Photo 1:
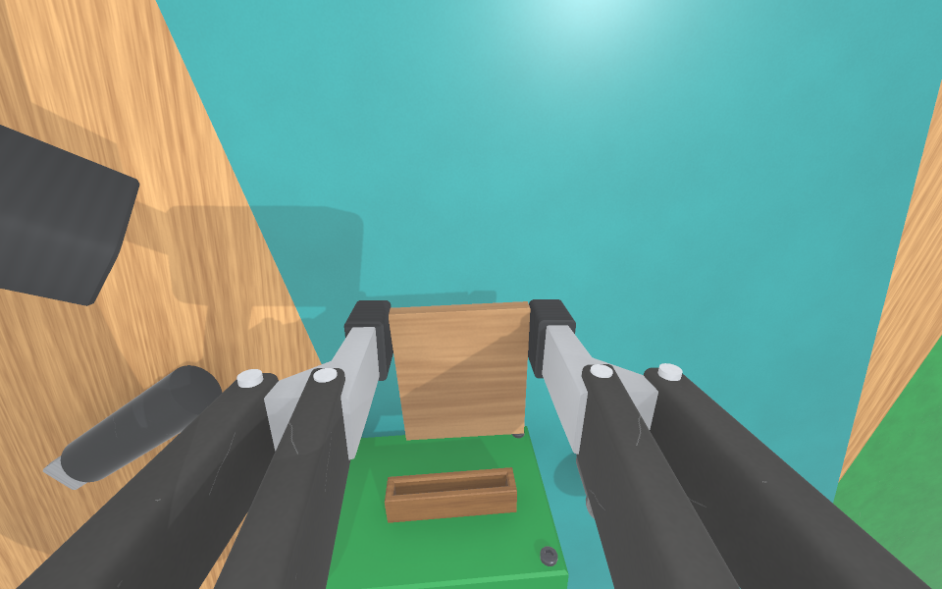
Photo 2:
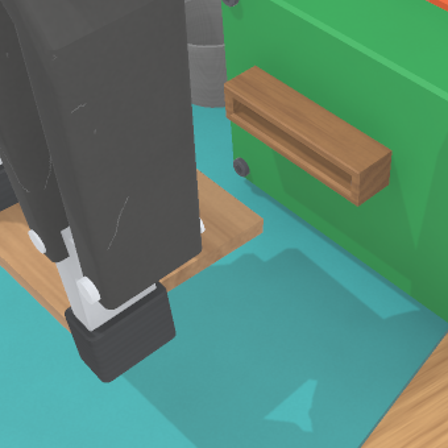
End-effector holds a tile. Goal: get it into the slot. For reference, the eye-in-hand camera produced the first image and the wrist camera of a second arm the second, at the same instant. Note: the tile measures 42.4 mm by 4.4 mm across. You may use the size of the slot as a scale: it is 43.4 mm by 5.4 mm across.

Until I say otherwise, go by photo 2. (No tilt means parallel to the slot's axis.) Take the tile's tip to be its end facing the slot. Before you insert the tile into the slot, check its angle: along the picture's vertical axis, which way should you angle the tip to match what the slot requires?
Up

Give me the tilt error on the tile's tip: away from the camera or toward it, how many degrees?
Away from the camera, 3.1°

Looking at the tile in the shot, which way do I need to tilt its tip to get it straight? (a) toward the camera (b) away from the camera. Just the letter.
a

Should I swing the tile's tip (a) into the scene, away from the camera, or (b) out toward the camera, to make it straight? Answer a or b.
b

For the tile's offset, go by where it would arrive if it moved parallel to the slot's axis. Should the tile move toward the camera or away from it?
toward

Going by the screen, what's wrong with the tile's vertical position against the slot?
It's high

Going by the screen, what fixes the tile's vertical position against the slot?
Bring it lower

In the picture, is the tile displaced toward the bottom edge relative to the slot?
No
